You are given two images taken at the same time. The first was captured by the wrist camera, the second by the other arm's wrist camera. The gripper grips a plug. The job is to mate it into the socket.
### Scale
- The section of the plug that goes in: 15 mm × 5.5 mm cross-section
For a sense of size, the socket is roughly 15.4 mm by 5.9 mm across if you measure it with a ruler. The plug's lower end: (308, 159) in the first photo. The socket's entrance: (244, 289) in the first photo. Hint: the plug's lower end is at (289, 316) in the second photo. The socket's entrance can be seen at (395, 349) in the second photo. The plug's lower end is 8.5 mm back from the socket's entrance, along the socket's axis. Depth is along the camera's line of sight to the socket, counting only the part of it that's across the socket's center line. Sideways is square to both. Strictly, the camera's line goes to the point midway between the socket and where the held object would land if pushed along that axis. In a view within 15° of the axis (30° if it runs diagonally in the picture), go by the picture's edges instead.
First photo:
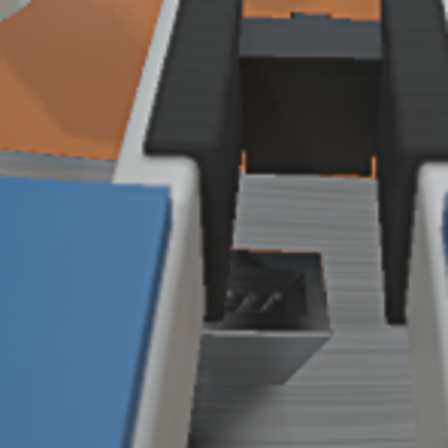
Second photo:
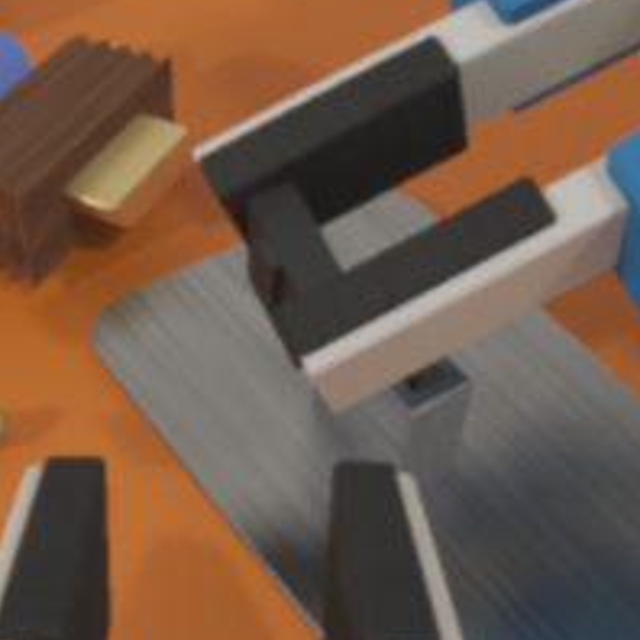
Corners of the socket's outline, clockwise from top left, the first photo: (179, 264), (303, 270), (308, 314), (181, 309)
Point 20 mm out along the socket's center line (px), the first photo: (296, 218)
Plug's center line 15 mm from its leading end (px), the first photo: (310, 74)
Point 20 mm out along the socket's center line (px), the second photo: (411, 242)
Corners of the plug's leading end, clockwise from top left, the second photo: (247, 278), (283, 263), (333, 355), (295, 371)
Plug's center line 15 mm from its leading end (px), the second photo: (295, 263)
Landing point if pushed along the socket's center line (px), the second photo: (287, 359)
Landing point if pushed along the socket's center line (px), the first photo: (287, 191)
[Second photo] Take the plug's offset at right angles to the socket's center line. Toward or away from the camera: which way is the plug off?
Toward the camera
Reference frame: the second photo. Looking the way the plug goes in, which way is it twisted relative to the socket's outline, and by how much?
Clockwise, 9°
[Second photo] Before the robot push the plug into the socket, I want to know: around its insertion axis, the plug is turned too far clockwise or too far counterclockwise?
Too far clockwise
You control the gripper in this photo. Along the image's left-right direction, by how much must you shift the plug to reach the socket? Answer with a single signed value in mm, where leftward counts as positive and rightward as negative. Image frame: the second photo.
-15 mm
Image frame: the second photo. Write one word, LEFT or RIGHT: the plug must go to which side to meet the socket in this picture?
RIGHT
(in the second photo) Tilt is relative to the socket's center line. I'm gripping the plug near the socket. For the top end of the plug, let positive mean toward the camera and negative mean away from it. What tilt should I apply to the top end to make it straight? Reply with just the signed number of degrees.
-19
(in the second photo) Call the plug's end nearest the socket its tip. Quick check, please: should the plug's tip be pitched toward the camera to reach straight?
Yes
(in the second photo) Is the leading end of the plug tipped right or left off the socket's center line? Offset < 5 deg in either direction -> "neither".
neither
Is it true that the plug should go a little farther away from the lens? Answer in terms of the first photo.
No
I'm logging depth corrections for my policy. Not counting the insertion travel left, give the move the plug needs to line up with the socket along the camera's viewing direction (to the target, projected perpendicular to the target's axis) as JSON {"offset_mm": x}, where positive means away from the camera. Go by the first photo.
{"offset_mm": -15}
